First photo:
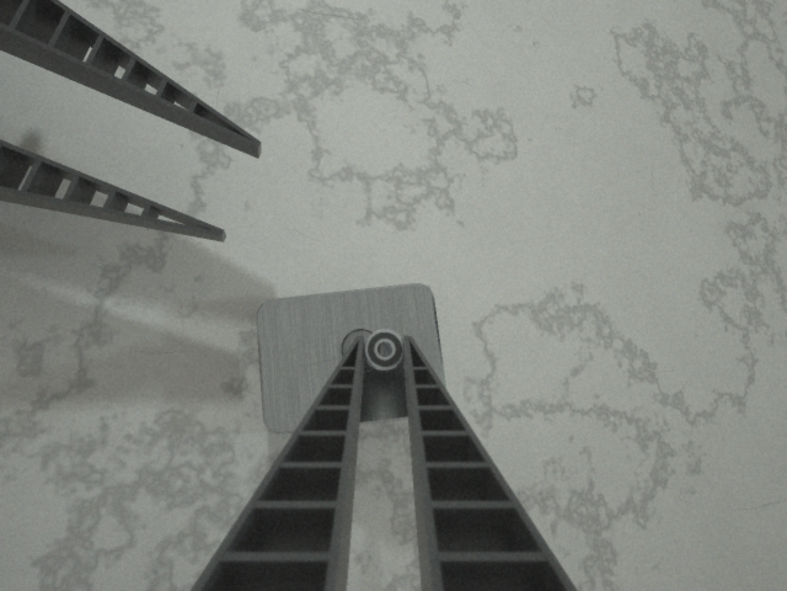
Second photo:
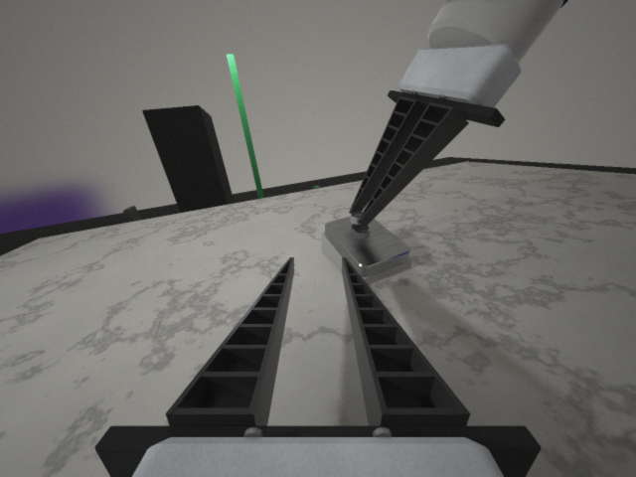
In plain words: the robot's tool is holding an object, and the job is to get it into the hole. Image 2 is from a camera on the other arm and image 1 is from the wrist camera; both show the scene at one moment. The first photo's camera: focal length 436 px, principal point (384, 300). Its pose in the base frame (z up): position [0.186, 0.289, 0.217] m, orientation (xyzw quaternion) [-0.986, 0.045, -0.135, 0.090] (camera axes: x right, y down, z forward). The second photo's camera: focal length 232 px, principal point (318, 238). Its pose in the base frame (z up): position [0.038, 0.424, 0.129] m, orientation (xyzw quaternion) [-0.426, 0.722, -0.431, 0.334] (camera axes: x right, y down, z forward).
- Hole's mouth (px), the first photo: (360, 348)
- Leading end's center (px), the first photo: (383, 350)
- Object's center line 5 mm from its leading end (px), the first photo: (384, 349)
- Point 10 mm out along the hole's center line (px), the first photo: (359, 347)
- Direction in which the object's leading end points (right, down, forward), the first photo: [-0.10, 0.17, 0.98]
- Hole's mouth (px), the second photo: (360, 227)
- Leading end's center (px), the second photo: (357, 220)
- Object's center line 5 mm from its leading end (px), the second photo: (358, 216)
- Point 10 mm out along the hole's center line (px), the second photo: (361, 219)
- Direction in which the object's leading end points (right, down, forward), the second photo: [0.04, 0.84, 0.53]
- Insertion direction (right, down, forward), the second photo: [0.00, 0.79, 0.61]
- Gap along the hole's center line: 2.5 mm
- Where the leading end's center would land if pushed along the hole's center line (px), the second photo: (357, 222)
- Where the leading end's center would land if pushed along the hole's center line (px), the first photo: (383, 350)
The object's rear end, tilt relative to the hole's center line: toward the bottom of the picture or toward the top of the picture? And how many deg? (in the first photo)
0°
